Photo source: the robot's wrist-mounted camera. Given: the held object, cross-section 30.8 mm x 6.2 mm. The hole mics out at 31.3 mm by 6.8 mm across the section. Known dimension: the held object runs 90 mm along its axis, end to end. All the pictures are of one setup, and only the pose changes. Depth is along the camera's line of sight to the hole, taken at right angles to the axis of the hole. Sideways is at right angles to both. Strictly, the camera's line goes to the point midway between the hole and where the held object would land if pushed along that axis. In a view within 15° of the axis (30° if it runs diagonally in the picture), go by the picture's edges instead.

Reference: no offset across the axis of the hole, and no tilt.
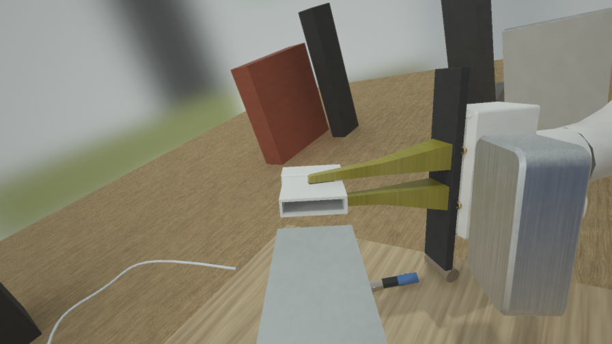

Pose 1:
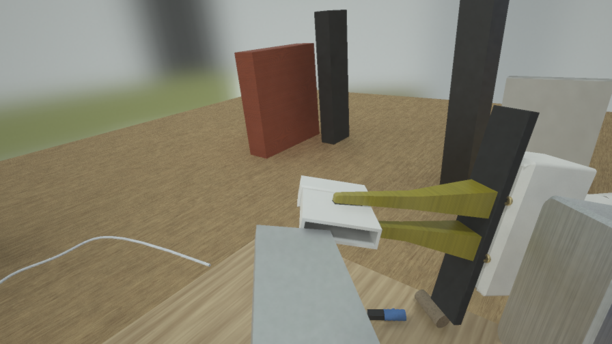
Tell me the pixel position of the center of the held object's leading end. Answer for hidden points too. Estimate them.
[292, 234]

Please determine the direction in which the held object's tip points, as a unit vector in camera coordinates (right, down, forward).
[-0.14, -0.30, 0.94]

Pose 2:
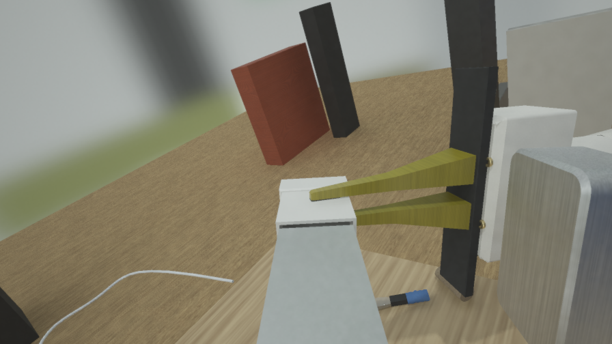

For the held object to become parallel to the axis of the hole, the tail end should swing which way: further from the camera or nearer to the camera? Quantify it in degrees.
0°

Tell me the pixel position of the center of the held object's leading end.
[316, 233]

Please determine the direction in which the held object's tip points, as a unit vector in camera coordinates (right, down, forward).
[0.00, -0.30, 0.95]

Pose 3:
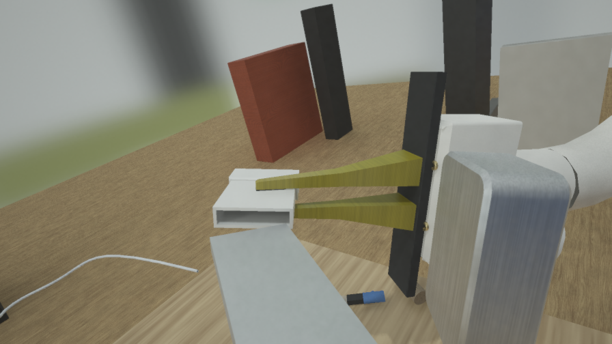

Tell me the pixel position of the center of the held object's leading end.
[249, 236]

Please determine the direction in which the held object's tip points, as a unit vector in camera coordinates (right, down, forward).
[-0.38, -0.29, 0.88]

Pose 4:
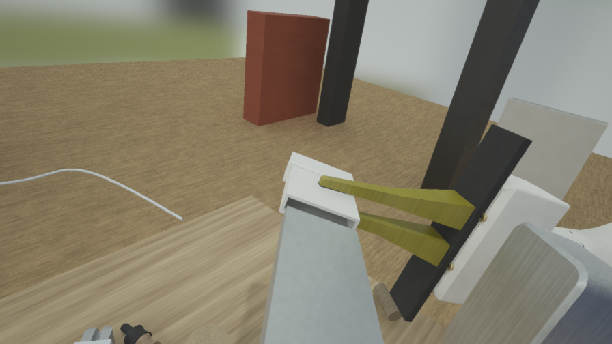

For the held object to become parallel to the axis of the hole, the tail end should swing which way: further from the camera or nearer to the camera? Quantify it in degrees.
0°

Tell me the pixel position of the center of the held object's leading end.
[319, 224]

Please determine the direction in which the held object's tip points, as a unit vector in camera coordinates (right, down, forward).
[0.01, -0.36, 0.93]

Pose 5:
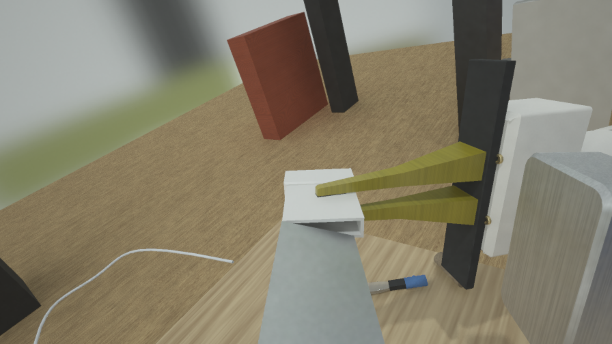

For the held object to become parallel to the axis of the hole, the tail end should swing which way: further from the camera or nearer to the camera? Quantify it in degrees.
further, 5°

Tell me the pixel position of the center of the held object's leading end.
[316, 234]

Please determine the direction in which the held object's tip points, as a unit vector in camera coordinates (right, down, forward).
[0.00, -0.29, 0.96]

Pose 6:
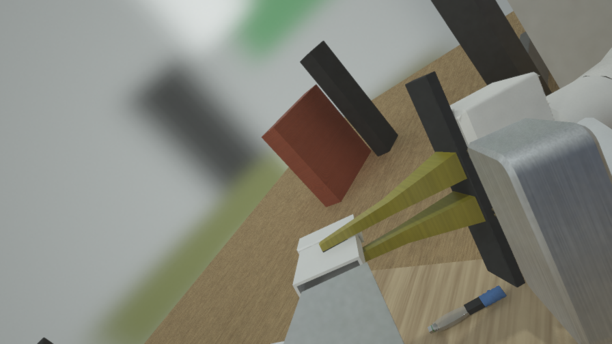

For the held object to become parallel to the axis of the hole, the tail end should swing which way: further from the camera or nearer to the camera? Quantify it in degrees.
further, 15°

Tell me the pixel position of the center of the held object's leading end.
[337, 283]

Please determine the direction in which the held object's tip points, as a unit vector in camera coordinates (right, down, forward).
[0.08, 0.05, 1.00]

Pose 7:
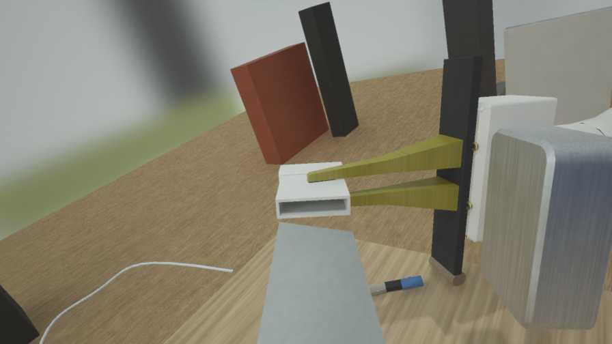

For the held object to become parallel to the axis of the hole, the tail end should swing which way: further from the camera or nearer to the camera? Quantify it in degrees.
0°

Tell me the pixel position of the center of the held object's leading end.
[315, 233]

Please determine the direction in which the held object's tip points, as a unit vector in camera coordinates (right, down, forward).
[-0.01, -0.30, 0.95]
